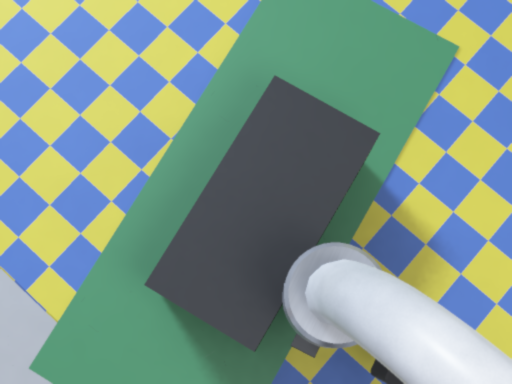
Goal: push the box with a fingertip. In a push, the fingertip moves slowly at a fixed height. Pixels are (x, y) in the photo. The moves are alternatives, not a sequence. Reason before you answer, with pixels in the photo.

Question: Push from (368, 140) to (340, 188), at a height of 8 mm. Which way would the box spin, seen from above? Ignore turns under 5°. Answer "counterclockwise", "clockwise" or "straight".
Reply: Center of mass: (264, 218)
Looking along the push, its line passes 46 mm left of the center of mass.
Pushing on the left turns it clockwise.
Answer: clockwise

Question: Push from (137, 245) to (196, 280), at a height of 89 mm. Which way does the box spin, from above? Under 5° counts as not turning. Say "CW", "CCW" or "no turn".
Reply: Center of mass: (264, 218)
Looking along the push, its line passes 82 mm right of the center of mass.
Pushing on the right turns it counterclockwise.
Answer: CCW

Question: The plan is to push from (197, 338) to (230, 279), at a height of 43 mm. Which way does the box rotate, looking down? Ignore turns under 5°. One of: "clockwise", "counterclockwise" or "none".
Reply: Center of mass: (264, 218)
The line of the push goes through the center of mass.
That leaves almost no lever to turn it.
Answer: none

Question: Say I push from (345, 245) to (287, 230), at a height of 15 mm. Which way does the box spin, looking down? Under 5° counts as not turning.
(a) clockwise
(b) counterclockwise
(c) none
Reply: Center of mass: (264, 218)
The line of the push goes through the center of mass.
That leaves almost no lever to turn it.
Answer: c

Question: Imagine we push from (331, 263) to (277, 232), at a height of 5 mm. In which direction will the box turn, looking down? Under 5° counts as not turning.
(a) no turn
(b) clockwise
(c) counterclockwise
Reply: Center of mass: (264, 218)
Looking along the push, its line passes 1 mm right of the center of mass.
That leaves almost no lever to turn it.
Answer: a

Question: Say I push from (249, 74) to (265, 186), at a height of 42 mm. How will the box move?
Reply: Center of mass: (264, 218)
Looking along the push, its line passes 6 mm left of the center of mass.
Pushing on the left turns it clockwise.
Answer: It slides, and turns clockwise by about 20° (seen from above).

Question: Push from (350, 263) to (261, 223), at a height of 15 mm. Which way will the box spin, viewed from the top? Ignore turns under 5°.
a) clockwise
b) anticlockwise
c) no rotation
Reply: Center of mass: (264, 218)
Looking along the push, its line passes 1 mm left of the center of mass.
That leaves almost no lever to turn it.
Answer: c
